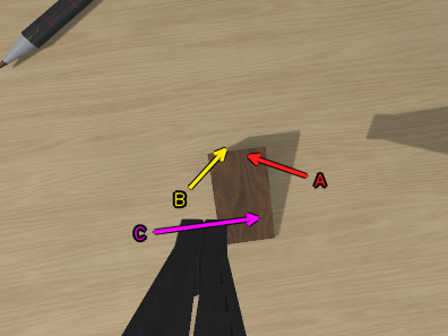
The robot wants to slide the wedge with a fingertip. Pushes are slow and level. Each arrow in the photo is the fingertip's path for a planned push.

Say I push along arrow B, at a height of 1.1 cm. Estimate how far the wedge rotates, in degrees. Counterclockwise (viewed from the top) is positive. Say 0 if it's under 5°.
-29
